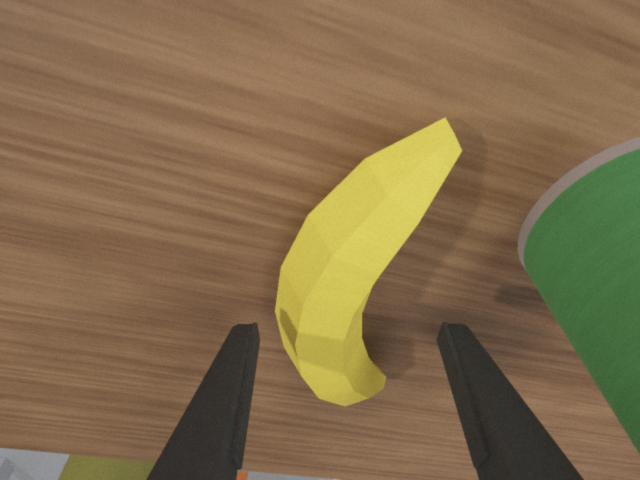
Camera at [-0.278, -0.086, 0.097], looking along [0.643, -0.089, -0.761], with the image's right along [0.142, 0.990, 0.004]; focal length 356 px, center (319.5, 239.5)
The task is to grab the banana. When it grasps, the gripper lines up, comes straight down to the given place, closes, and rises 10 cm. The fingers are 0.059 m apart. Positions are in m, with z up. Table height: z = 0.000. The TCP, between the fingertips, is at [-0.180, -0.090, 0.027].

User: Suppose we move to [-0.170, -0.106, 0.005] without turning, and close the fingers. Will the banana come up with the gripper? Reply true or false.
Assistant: true

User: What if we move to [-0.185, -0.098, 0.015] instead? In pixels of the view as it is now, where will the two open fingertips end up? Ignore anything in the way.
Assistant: [238, 294] and [409, 294]

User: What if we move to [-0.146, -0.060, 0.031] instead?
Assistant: [359, 386] and [517, 386]

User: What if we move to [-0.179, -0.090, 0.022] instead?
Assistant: [261, 318] and [434, 318]

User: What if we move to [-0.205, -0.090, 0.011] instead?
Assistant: [245, 241] and [431, 241]

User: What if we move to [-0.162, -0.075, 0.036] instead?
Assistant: [312, 378] and [486, 378]
